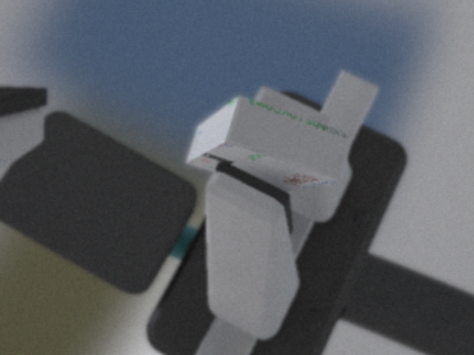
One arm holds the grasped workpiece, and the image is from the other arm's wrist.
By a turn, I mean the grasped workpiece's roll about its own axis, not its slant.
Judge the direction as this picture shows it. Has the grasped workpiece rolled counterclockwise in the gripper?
Yes
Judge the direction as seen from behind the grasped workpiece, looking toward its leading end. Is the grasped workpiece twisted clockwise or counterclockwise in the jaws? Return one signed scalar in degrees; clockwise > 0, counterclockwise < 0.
+12
